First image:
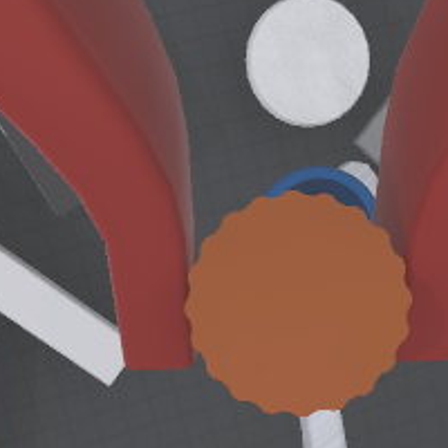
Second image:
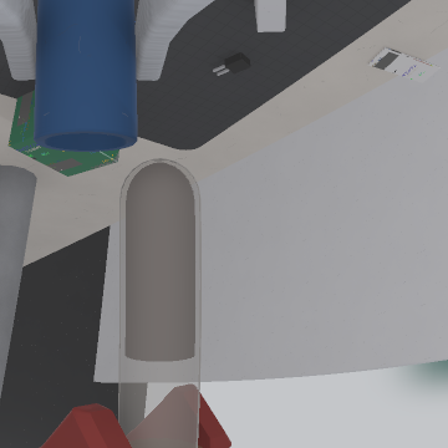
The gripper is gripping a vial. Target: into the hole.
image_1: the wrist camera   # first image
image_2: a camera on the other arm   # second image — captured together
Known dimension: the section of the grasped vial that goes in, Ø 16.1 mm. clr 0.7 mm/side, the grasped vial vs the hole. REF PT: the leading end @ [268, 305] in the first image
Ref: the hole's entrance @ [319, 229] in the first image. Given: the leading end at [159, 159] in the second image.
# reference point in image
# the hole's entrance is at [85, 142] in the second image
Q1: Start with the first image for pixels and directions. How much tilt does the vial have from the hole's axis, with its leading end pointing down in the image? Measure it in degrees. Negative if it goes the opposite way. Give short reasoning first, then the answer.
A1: Leading end at [268, 305]
50 mm back along its center line: [285, 304]
If it were straight, that would be at [287, 304]
The difference has a component of 0.1 px down in the image
At about 9.1 px/mm, that's 0.1 / 9.1 = 0.0 mm
Its rear end leans asin(0.0 / 50) = 0° that way
=> 0
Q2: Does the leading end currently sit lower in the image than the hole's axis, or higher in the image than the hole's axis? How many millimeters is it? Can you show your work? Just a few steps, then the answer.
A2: Leading end at [268, 305], hole at [319, 229]
Gap along the axis ≈ 4.4 mm
Pushed straight in, it lands at [267, 305]
Its miss has a component of 75.5 px down in the image
Scale that way ≈ 5.92 px/mm
Offset = 75.5 / 5.92 = 12.8 mm
=> lower, 12.8 mm
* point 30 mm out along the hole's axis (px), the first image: [340, 211]
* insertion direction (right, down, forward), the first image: [0.02, 0.00, 1.00]
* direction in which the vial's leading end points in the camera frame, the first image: [0.02, 0.00, 1.00]
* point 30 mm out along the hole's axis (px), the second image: [84, 288]
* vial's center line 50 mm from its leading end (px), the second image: [158, 409]
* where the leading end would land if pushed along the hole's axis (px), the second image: [159, 138]
